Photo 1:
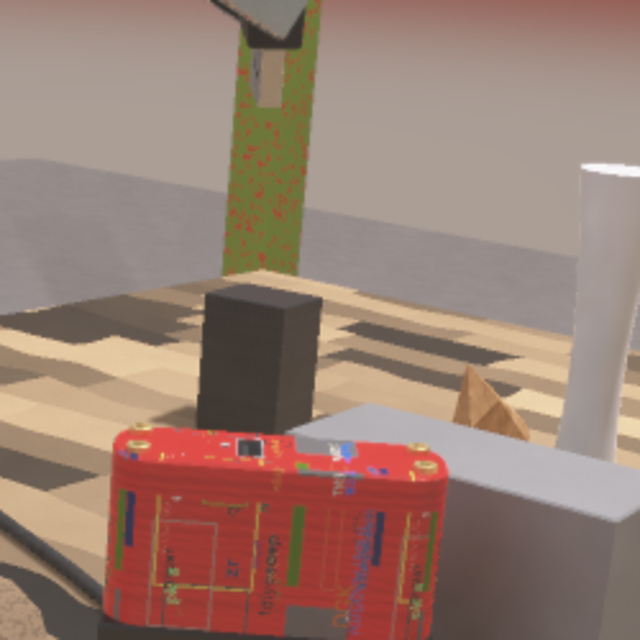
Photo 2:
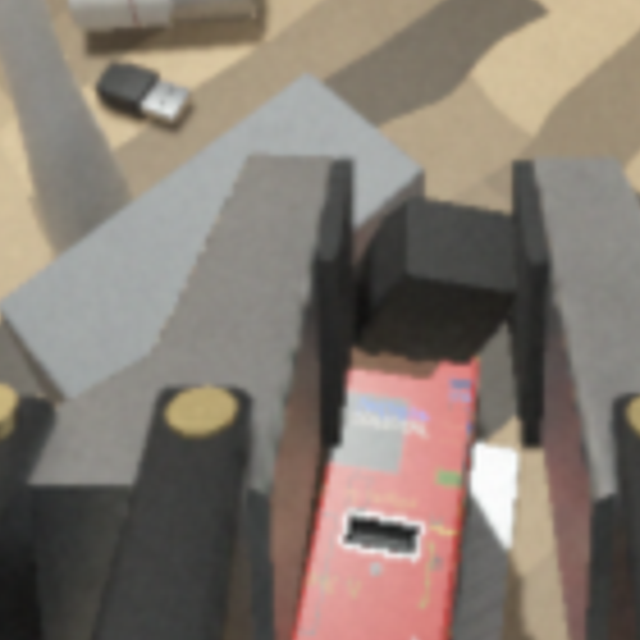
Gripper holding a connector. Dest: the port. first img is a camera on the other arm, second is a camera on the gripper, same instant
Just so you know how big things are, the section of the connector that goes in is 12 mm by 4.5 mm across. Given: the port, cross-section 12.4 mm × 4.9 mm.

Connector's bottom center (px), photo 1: (264, 95)
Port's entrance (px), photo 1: (250, 448)
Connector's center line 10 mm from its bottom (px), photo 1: (269, 46)
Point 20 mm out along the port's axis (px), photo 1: (257, 355)
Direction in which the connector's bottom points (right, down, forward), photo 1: [-0.05, 0.82, 0.56]
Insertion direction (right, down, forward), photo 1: [-0.07, 0.96, 0.29]
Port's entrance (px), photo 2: (381, 534)
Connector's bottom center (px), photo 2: (382, 355)
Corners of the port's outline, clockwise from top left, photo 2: (348, 512), (420, 525), (416, 557), (342, 544)
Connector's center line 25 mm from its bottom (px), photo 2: (447, 263)
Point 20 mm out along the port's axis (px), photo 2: (378, 489)
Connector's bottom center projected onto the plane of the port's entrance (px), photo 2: (393, 556)
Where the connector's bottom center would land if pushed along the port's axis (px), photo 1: (236, 450)
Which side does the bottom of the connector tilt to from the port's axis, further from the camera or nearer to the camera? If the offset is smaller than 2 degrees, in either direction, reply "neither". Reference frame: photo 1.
Further
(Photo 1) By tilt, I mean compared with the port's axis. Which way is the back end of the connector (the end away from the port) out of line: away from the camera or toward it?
Toward it
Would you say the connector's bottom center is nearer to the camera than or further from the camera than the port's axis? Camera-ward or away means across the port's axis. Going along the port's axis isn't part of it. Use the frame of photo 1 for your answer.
Nearer
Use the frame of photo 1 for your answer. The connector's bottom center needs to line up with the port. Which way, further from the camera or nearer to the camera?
Further
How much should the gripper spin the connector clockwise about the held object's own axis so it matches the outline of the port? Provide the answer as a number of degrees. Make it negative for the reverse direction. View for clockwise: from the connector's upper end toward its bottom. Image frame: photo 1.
+8
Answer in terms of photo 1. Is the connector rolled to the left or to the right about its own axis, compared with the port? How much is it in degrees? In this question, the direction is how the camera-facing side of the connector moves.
Right, 8 degrees
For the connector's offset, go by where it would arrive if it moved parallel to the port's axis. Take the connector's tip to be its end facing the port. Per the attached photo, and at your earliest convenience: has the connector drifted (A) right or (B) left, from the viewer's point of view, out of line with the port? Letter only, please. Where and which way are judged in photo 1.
B
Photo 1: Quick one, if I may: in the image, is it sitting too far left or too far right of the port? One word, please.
left
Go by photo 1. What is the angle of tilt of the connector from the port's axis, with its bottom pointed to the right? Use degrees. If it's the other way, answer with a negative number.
-1
